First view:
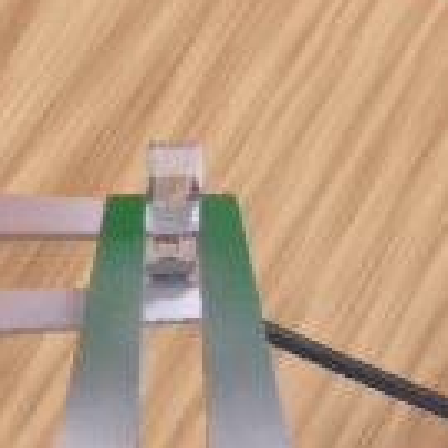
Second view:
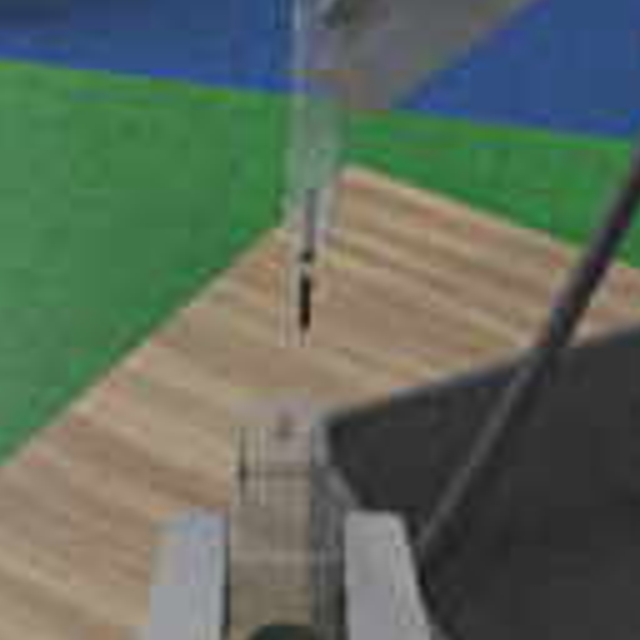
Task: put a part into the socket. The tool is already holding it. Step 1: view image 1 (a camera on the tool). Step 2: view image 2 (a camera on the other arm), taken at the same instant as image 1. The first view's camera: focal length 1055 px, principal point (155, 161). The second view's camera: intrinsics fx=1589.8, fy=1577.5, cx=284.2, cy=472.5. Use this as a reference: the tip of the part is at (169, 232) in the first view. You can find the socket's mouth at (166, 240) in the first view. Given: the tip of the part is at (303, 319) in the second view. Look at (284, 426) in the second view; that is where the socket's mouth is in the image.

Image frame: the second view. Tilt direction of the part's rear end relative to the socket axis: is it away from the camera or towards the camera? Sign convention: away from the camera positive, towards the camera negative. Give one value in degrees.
2
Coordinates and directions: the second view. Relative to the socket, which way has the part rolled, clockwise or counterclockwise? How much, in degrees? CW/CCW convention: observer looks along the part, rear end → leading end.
Unclear from this view: somewhere between 5° clockwise and 31° counterclockwise. I'd look again from closer, or from another side.
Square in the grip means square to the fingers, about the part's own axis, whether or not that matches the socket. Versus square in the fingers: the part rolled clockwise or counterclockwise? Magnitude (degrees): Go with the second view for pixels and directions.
Hard to tell from this view: somewhere between 17° clockwise and 19° counterclockwise. A closer look or another angle would help.
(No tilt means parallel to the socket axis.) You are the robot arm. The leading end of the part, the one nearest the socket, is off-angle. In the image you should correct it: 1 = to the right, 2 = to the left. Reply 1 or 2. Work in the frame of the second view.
1
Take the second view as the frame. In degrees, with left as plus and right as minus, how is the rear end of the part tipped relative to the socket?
-3°
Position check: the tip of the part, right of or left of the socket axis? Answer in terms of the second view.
Right
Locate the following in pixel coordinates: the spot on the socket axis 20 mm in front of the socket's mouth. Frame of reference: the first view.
(163, 203)
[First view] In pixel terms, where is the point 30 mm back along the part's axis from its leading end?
(172, 179)
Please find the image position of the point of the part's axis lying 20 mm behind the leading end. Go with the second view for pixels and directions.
(320, 70)
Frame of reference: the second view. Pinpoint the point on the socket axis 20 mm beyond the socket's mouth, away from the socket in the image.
(284, 202)
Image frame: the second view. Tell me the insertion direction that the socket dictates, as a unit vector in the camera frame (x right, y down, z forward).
[0.00, 0.81, 0.59]
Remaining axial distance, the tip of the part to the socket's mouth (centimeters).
0.97 cm
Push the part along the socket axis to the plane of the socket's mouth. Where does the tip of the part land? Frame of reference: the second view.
(303, 423)
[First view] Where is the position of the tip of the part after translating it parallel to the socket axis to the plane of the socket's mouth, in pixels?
(170, 249)
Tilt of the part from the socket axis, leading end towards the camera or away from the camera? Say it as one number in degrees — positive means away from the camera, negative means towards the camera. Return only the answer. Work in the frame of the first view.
3
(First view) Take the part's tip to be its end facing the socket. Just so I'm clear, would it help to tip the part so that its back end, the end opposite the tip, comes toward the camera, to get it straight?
No
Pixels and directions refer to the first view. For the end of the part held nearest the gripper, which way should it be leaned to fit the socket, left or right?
left
